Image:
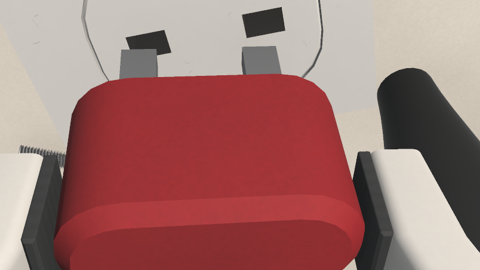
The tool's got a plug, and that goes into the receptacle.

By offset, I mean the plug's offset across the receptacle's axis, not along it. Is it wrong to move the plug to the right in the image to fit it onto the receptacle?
No
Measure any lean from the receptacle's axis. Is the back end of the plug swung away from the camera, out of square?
Yes
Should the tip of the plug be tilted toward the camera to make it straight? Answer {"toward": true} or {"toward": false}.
{"toward": false}
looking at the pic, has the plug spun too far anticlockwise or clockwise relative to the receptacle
clockwise
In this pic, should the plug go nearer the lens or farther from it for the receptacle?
Nearer
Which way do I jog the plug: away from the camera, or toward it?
toward
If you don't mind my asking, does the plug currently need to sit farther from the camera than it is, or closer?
closer
